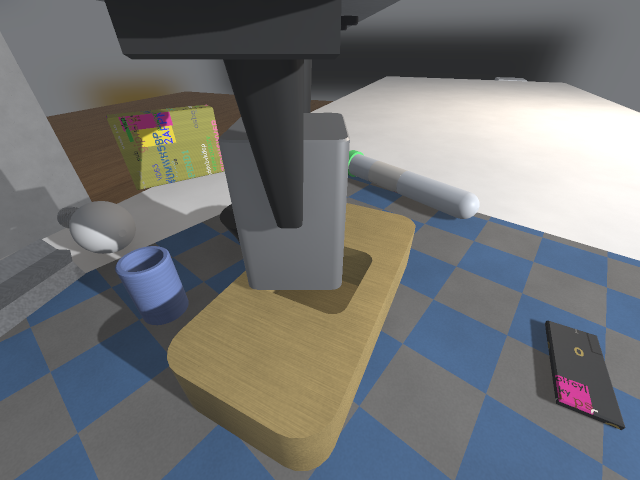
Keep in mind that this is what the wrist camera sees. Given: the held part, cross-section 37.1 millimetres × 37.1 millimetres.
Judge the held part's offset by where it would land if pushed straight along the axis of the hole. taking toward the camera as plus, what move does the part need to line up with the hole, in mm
+4.2 mm
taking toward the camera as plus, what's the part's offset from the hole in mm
-4.2 mm
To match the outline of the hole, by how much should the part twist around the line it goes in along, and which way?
Clockwise, 26°.
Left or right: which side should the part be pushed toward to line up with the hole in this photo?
right
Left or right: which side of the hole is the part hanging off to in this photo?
left
